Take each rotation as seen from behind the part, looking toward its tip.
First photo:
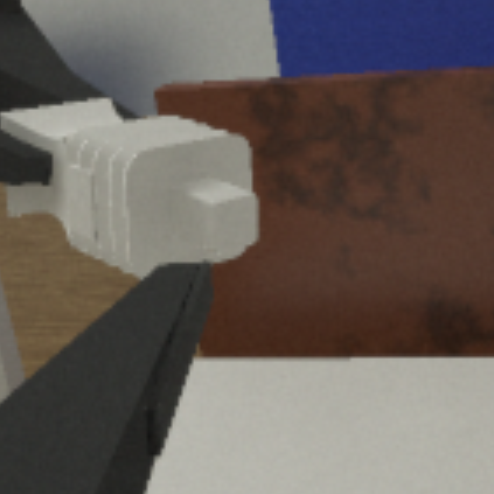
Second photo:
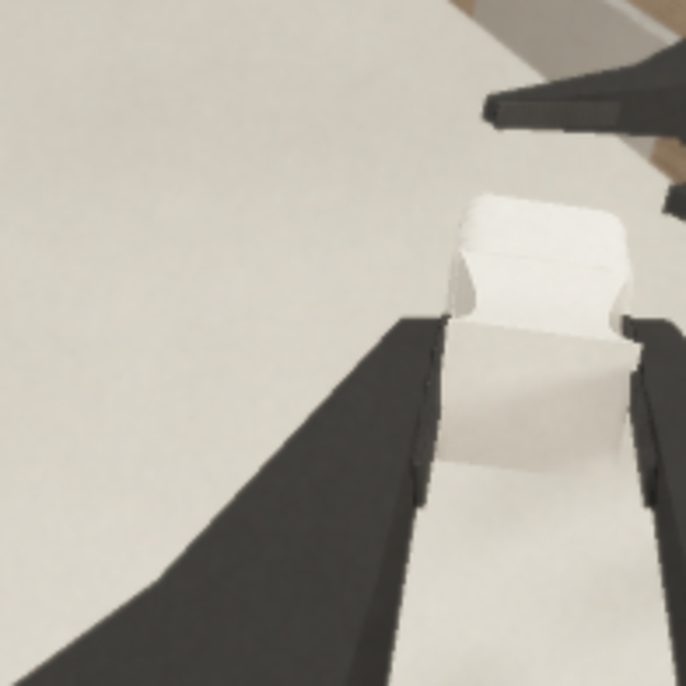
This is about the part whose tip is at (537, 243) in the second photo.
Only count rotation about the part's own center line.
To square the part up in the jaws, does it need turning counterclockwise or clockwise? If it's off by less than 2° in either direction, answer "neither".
Counterclockwise
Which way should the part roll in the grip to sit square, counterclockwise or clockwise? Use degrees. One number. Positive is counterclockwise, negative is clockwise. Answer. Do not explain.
8
